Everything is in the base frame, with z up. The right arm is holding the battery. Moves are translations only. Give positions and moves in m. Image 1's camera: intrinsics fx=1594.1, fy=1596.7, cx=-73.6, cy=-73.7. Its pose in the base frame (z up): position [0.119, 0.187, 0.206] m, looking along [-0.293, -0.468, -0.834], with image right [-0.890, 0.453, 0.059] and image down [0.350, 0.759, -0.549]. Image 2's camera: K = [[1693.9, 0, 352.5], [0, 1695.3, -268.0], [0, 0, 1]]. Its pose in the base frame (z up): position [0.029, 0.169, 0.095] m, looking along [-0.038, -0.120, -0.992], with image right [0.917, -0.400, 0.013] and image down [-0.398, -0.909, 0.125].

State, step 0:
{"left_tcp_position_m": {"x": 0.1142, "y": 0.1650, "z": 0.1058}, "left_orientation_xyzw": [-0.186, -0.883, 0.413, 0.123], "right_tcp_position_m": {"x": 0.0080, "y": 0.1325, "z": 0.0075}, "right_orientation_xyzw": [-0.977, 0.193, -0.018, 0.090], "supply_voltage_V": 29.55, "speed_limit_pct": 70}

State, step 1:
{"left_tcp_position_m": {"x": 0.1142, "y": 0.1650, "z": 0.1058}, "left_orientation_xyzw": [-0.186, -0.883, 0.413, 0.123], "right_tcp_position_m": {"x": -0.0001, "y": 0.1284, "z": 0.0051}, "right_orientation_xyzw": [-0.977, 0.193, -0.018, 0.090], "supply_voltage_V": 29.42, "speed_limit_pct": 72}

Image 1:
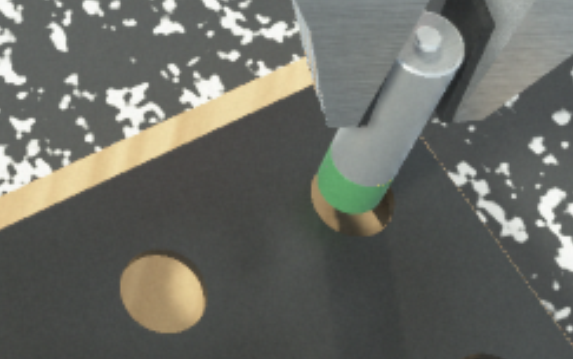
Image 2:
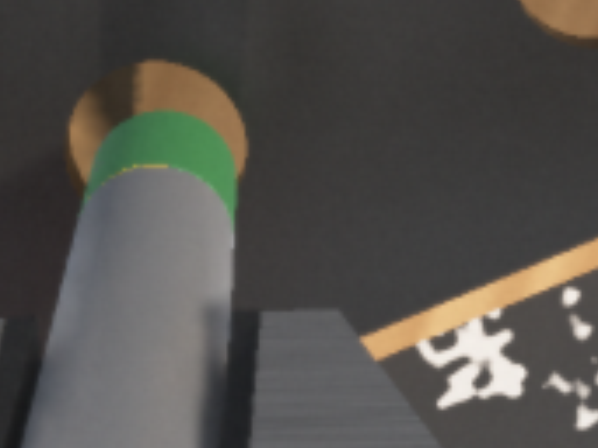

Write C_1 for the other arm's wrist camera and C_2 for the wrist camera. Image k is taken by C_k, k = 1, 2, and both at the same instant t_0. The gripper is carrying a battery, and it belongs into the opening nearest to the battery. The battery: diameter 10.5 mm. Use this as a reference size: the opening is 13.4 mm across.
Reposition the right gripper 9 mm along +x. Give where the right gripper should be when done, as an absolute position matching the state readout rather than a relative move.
{"x": 0.0089, "y": 0.1284, "z": 0.0051}

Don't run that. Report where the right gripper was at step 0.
{"x": 0.0080, "y": 0.1325, "z": 0.0075}

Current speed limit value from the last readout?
72%
